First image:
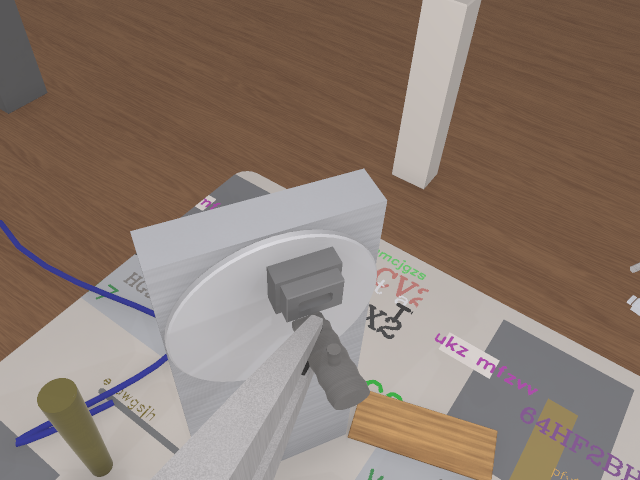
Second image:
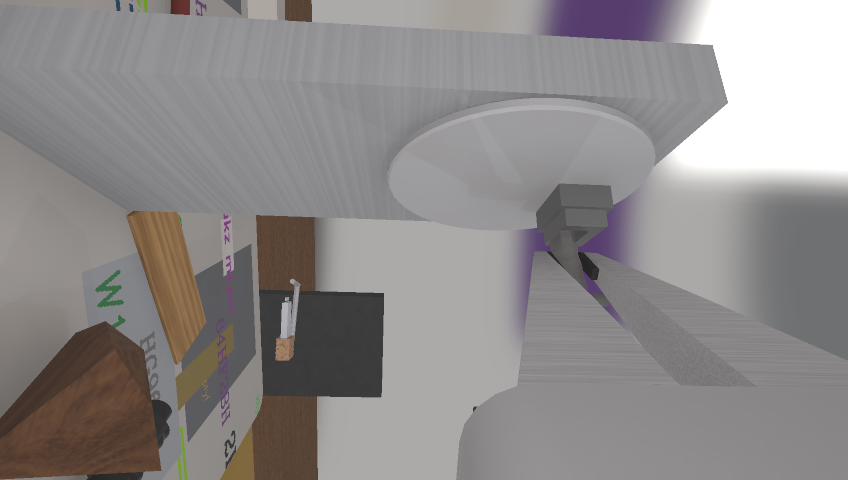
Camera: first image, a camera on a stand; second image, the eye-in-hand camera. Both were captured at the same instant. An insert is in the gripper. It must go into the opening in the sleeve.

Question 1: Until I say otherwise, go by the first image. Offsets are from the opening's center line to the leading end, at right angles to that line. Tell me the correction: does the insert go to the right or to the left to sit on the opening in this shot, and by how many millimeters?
To the right, 6 millimeters
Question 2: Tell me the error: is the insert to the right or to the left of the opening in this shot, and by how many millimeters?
To the left, 6 millimeters
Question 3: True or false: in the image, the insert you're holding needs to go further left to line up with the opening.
False
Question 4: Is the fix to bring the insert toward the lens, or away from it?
Toward the lens, 6 mm.
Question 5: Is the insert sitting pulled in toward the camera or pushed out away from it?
Pushed out away from the camera, 6 mm.
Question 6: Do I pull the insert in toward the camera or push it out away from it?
Pull it in toward the camera, 6 mm.
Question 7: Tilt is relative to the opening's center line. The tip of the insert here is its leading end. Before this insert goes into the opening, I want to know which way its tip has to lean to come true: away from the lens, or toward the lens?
Toward the lens
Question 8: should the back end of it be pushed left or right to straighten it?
left
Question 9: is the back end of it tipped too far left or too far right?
right
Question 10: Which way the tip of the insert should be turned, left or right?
It should be turned to the right.
